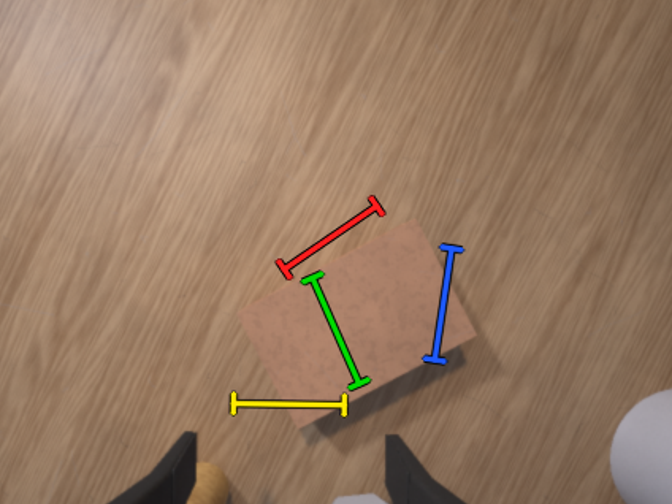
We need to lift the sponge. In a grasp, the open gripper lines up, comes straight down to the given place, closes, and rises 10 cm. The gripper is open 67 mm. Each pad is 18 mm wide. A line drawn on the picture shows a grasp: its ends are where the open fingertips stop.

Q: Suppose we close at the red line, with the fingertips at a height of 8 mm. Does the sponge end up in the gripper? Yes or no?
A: No
